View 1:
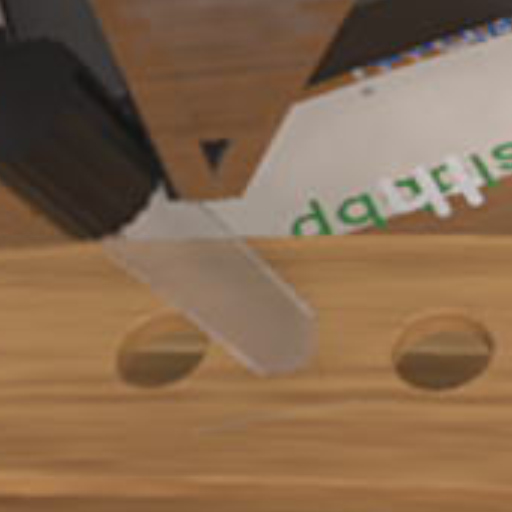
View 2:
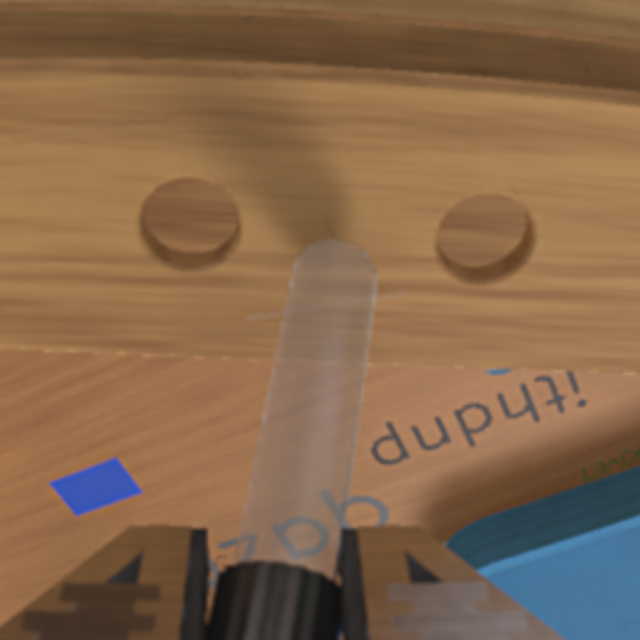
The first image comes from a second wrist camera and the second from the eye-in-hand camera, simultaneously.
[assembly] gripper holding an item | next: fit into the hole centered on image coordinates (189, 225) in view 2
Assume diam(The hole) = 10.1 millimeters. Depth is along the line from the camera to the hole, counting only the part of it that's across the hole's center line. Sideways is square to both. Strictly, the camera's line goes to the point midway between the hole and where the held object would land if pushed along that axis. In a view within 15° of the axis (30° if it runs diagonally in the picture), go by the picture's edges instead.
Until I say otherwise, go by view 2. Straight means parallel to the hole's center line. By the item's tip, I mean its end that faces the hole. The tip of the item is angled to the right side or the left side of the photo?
It is angled to the right side.
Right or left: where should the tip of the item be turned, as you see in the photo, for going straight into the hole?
left
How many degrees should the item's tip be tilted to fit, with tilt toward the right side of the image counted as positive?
-8.8°
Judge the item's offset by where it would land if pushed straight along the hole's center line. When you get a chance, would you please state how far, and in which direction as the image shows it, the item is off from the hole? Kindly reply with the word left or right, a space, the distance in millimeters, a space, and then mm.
right 14.6 mm
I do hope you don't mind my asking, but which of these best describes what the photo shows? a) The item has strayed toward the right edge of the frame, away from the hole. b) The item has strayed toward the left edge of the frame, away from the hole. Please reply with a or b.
a
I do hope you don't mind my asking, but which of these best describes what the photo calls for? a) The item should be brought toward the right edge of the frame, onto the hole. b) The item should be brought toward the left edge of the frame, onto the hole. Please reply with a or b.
b
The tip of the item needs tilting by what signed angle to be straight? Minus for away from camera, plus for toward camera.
-17.7°
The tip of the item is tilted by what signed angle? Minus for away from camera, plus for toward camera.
+17.7°
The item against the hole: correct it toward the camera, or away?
toward the camera
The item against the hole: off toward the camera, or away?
away
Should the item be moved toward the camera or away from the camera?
toward the camera
